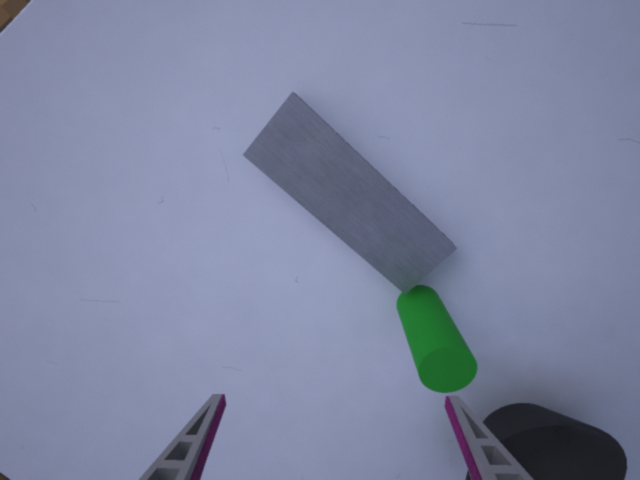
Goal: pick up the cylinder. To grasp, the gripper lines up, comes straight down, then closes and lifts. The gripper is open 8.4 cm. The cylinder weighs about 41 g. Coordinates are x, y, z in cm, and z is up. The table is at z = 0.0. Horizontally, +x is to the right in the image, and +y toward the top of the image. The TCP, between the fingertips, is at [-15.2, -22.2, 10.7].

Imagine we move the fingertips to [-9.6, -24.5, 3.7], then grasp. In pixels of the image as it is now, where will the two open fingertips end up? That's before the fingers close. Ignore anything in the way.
[356, 338] and [499, 338]

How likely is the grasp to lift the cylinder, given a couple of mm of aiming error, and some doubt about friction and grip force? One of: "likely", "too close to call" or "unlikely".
likely

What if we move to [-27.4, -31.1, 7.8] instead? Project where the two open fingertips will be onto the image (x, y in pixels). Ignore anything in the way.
[43, 474] and [188, 476]

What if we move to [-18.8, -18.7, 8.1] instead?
[152, 287] and [350, 286]
